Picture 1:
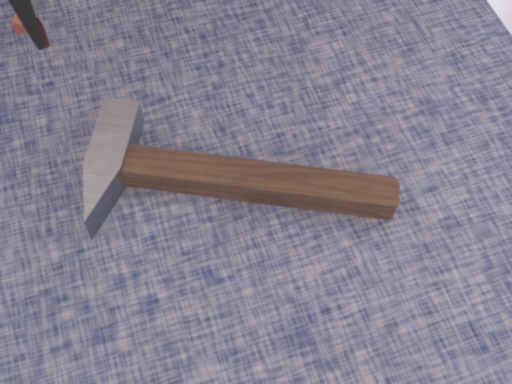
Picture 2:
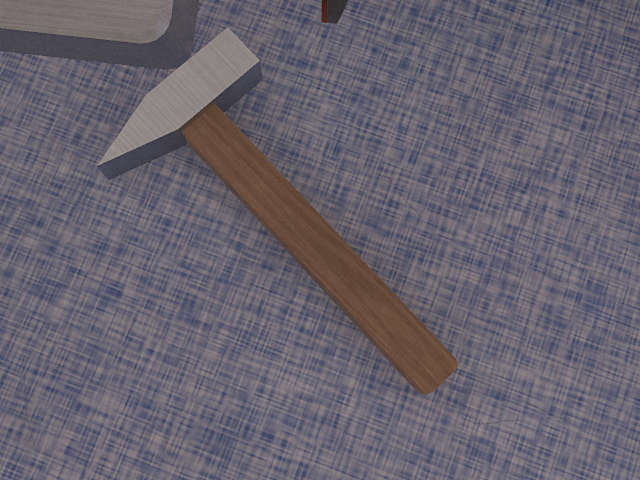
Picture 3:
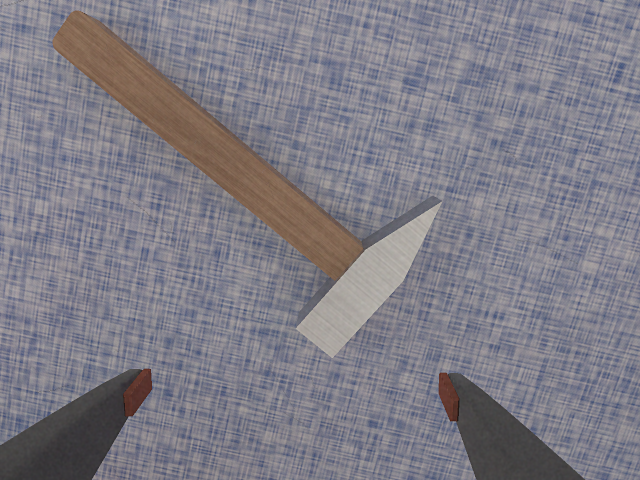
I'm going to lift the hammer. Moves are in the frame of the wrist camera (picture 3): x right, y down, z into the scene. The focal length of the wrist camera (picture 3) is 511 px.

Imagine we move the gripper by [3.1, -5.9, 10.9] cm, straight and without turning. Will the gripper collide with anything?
Yes.

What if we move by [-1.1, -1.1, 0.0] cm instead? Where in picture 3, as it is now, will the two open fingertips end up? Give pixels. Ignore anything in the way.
[113, 340] and [398, 343]

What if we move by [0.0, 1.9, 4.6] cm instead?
[192, 396] and [409, 399]
